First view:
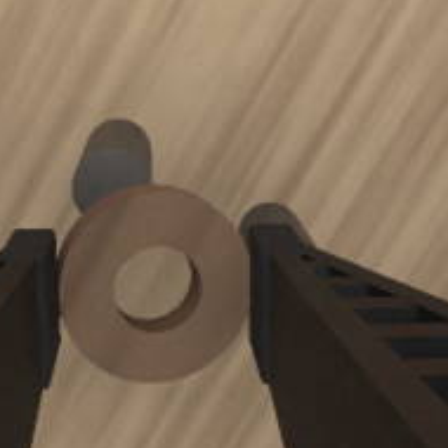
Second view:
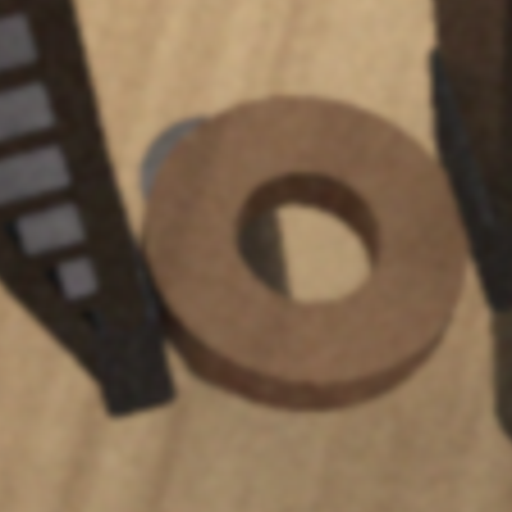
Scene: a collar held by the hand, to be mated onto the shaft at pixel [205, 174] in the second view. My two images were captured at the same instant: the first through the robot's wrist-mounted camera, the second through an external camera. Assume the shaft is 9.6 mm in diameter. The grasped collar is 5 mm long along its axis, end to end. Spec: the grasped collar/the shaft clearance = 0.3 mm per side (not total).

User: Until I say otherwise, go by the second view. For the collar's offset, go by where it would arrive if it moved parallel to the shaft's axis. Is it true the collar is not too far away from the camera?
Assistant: Yes
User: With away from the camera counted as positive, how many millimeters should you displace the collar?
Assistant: 9.8 mm
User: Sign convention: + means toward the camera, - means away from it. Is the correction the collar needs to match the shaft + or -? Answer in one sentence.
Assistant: The correction is -.
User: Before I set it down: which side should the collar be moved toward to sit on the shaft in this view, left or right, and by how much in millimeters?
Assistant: Left, 5.4 millimeters
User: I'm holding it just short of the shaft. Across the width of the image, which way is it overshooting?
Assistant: To the right.
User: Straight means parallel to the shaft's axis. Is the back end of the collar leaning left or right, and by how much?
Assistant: Right, 11°
